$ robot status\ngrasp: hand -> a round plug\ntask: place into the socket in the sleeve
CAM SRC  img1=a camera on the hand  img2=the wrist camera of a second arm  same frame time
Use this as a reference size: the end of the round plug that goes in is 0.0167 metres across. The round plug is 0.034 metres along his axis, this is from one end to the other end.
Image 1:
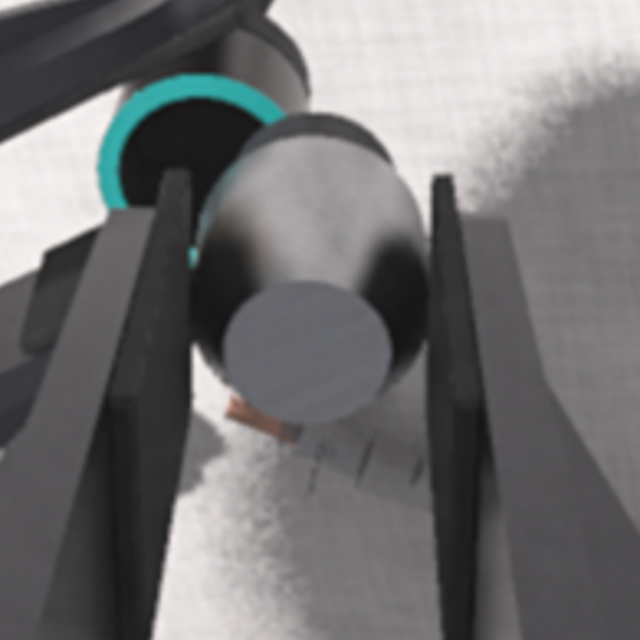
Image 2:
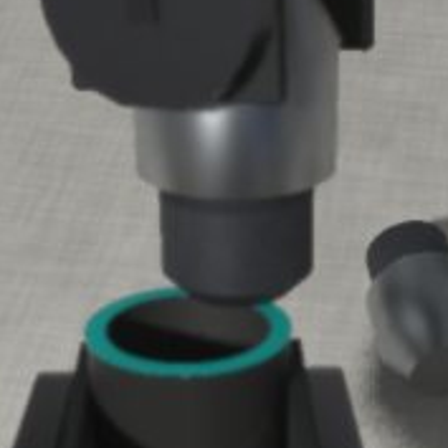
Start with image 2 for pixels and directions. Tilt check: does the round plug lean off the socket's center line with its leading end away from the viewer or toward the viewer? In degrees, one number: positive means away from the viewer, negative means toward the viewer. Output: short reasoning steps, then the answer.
Leading end at (237, 286)
20 mm back along its center line: (235, 110)
If it were straight, that would be at (235, 110)
The difference has a component of 0.0 px away from the viewer
At about 2.68 px/mm, that's 0.0 / 2.68 = 0.0 mm
Its back end leans asin(0.0 / 20) = 0° that way
Final answer: 0
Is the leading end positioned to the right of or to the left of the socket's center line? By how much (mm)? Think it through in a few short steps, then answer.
Leading end at (237, 286), socket at (188, 327)
Gap along the axis ≈ 0.2 mm
Pushed straight in, it lands at (237, 287)
Its miss has a component of 50.2 px to the right
Scale that way ≈ 9.31 px/mm
Offset = 50.2 / 9.31 = 5.4 mm
Final answer: 5.4 mm right
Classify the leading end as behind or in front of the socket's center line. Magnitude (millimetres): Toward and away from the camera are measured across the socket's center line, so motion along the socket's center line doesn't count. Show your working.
Image 2: leading end at (237, 286), socket at (188, 327)
Image 1: leading end at (316, 177), socket at (202, 174)
Let g be the gap along the axis, d the offset away from image 2's camera, and s the offset to the right in image 2
s ≈ 5.4 mm
In image 2 it looks 4.4 mm out along the axis: 0.91 g + 0.42 d - 0.01 s = 4.4
In image 1 it looks 11.4 mm across the axis (right is positive): 0.78 d + 0.62 s = 11.4
Solving: g = 0.1 mm, d = 10.3 mm
Final answer: 10.3 mm behind
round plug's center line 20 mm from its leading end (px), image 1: (311, 271)
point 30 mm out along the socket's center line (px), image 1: (174, 323)
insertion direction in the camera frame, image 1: [-0.02, -0.40, 0.92]
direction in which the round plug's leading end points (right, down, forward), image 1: [-0.02, -0.40, 0.92]
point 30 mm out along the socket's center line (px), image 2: (179, 39)
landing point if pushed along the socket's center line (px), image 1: (316, 176)
